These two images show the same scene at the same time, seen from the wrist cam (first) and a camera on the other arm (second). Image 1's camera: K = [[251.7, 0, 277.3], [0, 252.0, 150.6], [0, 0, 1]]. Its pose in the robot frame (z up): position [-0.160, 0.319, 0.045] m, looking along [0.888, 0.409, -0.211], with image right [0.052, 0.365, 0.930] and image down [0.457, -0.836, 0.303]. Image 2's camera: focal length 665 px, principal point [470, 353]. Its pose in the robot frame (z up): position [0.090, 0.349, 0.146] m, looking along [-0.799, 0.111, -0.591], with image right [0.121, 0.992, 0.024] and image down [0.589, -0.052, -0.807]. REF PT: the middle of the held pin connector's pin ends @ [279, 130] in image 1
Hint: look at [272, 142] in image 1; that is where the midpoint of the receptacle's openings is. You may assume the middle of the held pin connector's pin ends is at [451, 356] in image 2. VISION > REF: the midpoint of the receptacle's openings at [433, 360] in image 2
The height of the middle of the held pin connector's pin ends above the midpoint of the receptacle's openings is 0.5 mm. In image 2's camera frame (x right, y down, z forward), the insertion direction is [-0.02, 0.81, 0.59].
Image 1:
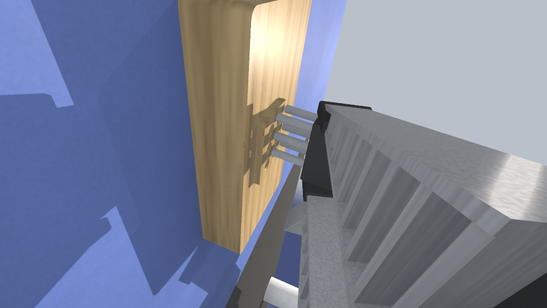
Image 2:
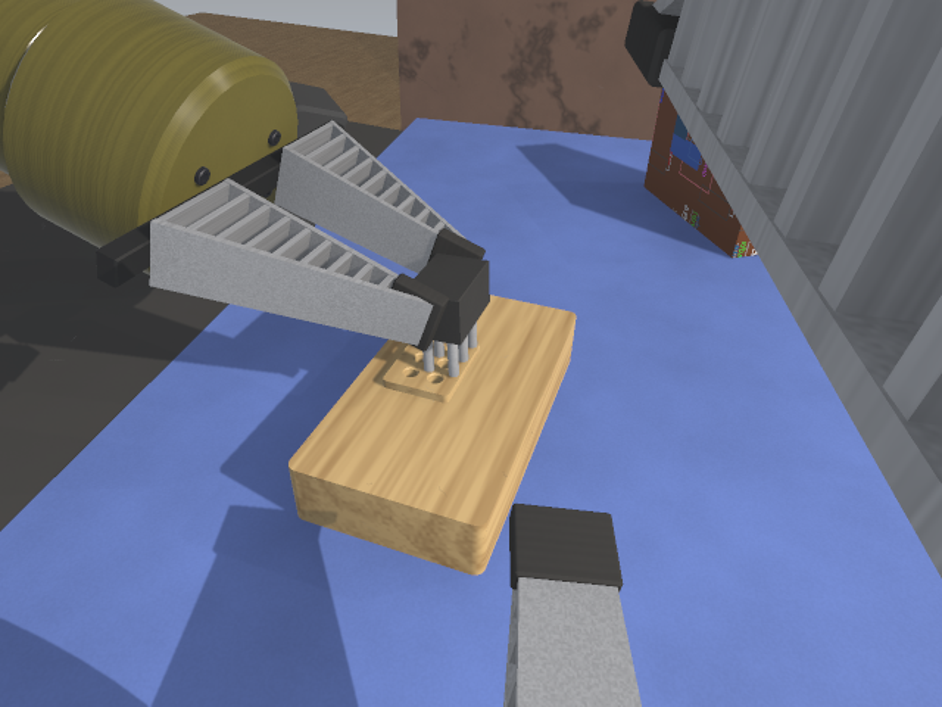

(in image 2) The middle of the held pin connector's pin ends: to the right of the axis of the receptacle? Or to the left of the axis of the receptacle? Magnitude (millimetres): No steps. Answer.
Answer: Right, 5.6 mm
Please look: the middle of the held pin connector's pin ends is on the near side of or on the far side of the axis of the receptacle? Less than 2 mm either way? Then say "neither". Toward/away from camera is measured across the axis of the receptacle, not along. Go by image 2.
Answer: neither
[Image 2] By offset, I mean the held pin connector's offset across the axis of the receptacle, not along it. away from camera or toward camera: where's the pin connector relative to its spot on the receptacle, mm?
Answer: away from camera, 1.1 mm
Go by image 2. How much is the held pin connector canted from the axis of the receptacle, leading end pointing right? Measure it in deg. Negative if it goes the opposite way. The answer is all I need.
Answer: 3
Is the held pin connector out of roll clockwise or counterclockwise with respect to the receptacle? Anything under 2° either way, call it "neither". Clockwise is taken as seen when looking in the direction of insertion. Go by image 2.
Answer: neither
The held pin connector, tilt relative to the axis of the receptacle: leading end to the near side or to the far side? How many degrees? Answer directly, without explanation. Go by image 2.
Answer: Near side, 1°
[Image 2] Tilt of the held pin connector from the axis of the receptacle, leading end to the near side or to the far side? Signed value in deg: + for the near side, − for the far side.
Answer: 1
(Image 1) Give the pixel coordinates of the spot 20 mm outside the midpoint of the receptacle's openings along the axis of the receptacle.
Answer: [322, 158]
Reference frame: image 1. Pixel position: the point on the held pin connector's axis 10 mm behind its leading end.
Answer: [303, 138]
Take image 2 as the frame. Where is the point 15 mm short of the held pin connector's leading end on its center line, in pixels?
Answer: [449, 315]
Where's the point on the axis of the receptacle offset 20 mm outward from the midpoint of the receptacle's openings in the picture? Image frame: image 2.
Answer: [432, 305]
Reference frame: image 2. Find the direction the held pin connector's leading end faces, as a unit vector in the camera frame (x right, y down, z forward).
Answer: [0.03, 0.82, 0.57]
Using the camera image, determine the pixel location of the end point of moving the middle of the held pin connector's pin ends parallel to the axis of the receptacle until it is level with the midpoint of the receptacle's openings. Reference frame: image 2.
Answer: [451, 358]
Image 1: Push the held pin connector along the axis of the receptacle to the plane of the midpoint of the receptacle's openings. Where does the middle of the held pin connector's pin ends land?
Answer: [278, 130]
